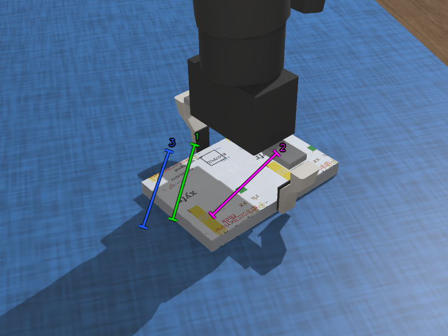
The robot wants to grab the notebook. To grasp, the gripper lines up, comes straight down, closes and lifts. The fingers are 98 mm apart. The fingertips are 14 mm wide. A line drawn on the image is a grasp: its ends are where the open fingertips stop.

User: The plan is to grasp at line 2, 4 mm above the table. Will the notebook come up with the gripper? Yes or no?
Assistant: No
